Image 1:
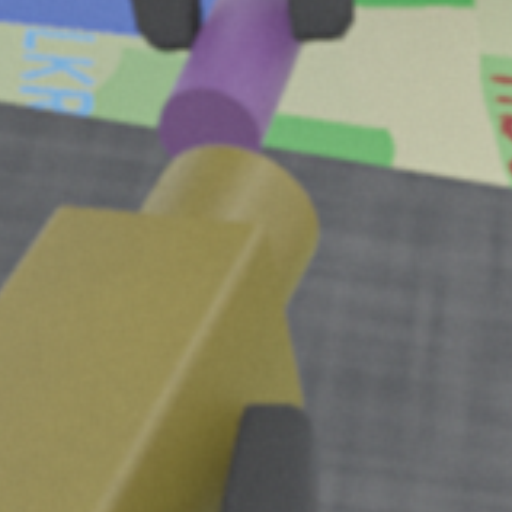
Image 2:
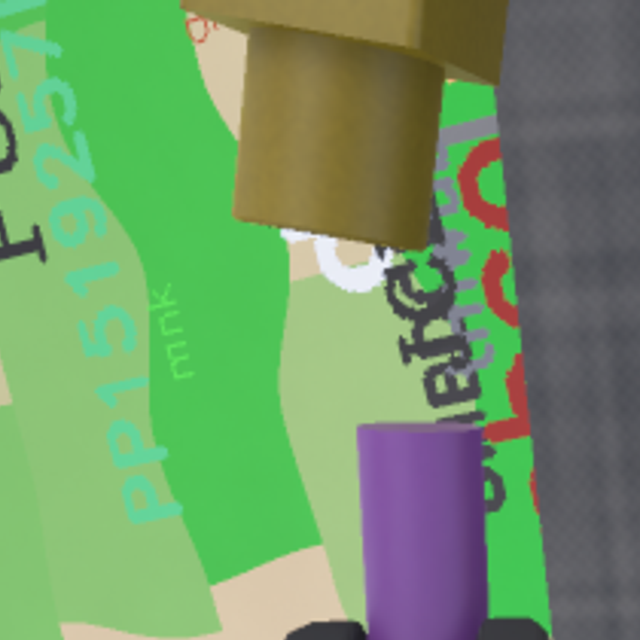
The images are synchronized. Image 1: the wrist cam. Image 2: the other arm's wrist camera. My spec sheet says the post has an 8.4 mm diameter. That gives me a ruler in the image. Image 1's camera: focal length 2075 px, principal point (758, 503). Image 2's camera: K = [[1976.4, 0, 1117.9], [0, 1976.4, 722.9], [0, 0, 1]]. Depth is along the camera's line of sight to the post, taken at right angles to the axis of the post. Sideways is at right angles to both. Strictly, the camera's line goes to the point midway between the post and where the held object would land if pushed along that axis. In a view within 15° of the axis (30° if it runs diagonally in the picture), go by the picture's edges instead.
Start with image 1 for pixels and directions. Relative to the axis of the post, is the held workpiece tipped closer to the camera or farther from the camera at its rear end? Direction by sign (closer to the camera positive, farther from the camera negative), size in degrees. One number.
-7
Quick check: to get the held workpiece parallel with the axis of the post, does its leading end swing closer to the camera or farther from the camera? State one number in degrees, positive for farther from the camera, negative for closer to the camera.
7
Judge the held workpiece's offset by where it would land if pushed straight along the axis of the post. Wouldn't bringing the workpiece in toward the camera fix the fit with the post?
No
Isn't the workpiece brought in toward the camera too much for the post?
Yes
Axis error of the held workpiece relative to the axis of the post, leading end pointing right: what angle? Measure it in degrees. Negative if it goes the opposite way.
5
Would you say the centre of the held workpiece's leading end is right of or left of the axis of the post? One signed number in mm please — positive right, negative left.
4.5
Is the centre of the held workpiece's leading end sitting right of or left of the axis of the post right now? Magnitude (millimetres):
4.5 mm right
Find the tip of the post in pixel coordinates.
(209, 134)
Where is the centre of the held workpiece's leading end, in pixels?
(240, 212)
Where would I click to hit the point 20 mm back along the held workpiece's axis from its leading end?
(145, 377)
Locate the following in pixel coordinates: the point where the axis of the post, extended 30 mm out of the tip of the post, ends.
(113, 346)
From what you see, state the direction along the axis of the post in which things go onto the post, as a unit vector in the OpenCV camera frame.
[0.02, -0.64, 0.77]
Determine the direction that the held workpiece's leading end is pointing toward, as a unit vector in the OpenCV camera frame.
[0.15, -0.68, 0.72]
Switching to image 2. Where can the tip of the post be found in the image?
(419, 426)
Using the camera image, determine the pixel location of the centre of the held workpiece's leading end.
(330, 236)
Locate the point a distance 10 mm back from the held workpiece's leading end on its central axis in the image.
(345, 87)
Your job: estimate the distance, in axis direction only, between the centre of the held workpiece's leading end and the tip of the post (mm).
12.8
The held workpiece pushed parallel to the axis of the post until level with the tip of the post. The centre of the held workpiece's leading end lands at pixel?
(340, 424)
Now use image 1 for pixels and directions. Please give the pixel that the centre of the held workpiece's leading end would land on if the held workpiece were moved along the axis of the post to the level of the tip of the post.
(274, 129)
